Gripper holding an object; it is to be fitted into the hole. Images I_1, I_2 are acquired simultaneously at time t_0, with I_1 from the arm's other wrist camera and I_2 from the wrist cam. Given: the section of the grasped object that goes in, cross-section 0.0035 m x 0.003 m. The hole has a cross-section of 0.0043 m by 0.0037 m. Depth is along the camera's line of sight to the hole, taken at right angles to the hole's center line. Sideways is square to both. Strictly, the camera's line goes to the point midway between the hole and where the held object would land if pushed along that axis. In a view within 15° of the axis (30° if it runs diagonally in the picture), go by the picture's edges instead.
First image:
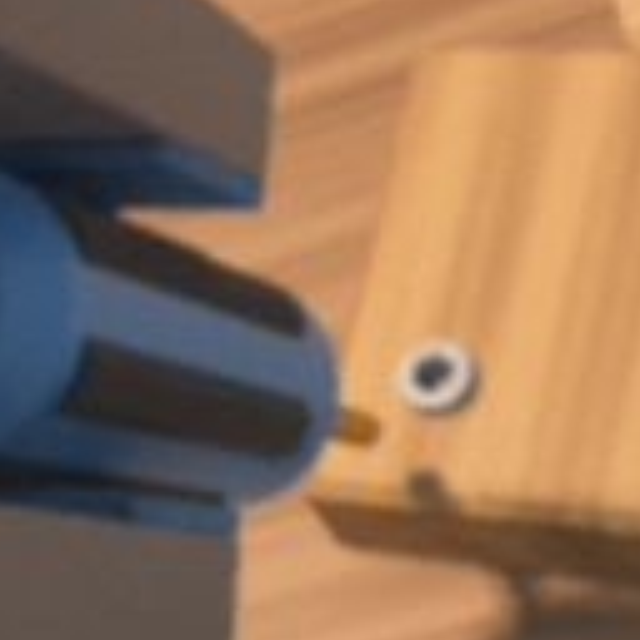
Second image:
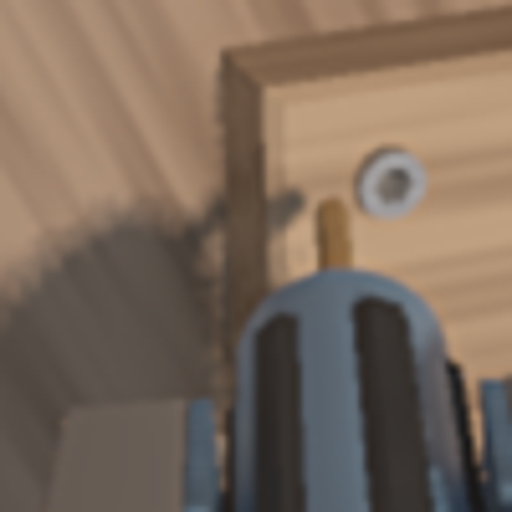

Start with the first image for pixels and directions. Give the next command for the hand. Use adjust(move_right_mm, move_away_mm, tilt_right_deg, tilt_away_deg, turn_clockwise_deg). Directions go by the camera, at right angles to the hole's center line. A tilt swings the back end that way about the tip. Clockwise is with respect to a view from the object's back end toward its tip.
adjust(8.0, 6.4, 13, 15, 3)
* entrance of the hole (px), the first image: (433, 373)
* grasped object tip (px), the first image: (366, 430)
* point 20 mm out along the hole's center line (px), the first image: (379, 274)
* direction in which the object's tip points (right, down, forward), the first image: [0.44, 0.06, 0.89]
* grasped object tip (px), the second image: (331, 211)
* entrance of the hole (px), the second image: (394, 186)
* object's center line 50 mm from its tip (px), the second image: (350, 460)
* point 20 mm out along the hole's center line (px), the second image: (475, 261)
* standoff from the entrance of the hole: 8.0 mm
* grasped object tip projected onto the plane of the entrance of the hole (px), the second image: (302, 182)
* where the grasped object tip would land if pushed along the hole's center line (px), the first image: (388, 465)
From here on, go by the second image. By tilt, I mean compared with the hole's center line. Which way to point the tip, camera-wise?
Toward the camera.
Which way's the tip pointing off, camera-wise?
Away from the camera.
